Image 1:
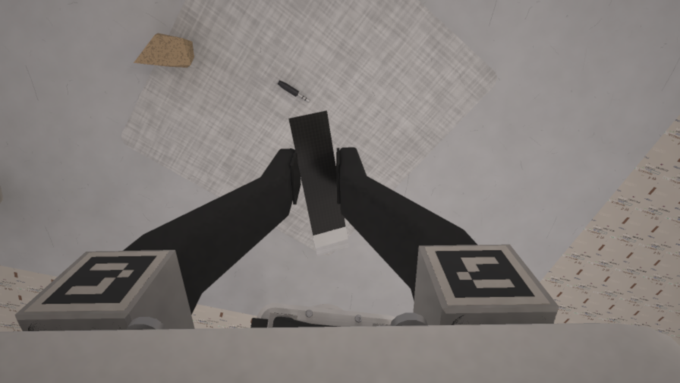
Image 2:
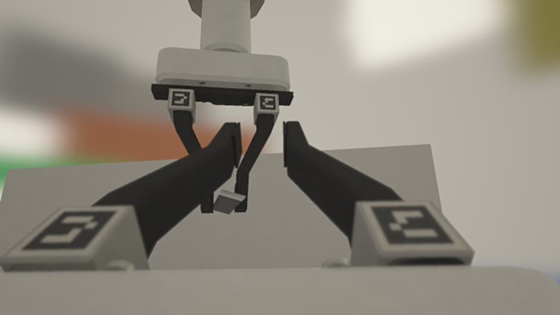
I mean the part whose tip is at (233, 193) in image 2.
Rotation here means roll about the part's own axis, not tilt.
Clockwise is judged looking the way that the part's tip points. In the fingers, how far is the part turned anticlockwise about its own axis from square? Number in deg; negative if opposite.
16

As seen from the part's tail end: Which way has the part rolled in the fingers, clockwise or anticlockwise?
Anticlockwise

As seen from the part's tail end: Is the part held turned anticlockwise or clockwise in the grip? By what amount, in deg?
Anticlockwise, 16 deg

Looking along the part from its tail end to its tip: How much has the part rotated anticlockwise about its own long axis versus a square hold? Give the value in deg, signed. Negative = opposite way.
16
